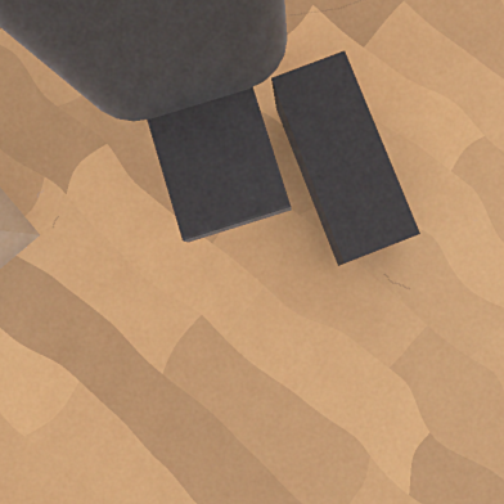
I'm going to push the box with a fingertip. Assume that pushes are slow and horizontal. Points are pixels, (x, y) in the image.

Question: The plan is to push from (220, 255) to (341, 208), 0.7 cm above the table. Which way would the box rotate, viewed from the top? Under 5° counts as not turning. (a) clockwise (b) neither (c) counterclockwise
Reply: c
